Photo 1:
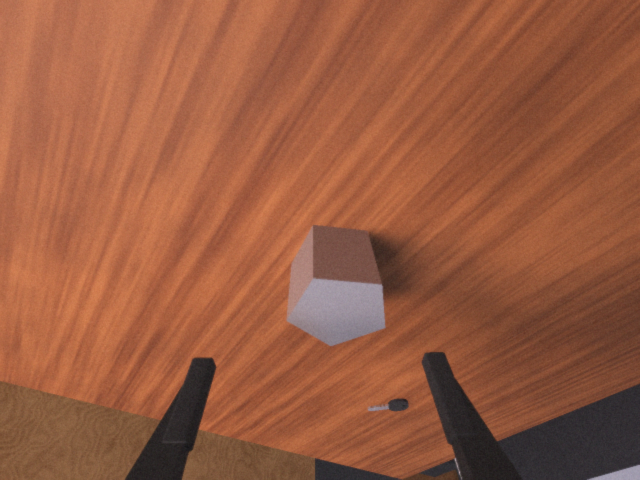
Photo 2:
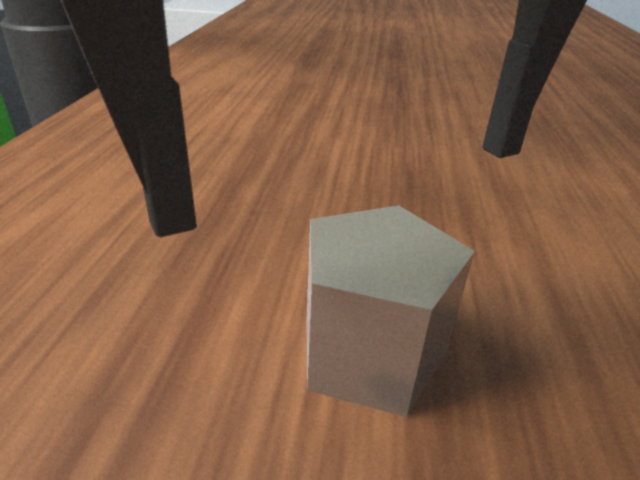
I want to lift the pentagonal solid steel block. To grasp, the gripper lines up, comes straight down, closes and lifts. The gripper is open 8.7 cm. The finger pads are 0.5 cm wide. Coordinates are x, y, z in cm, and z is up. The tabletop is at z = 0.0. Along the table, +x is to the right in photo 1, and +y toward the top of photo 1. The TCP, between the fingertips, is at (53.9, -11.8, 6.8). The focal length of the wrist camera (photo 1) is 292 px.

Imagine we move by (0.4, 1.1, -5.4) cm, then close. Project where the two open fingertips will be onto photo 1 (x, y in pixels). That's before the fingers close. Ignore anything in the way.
(244, 259) and (403, 256)

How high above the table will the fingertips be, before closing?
1.4 cm

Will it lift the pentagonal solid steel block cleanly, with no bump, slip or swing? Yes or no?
Yes

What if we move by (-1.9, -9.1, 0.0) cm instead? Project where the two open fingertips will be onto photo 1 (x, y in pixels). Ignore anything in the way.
(215, 449) and (360, 445)

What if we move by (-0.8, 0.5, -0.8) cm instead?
(198, 340) and (400, 335)

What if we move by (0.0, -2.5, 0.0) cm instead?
(226, 392) and (411, 387)

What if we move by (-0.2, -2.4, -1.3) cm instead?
(228, 364) and (401, 360)

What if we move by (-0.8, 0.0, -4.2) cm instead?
(221, 289) and (383, 285)
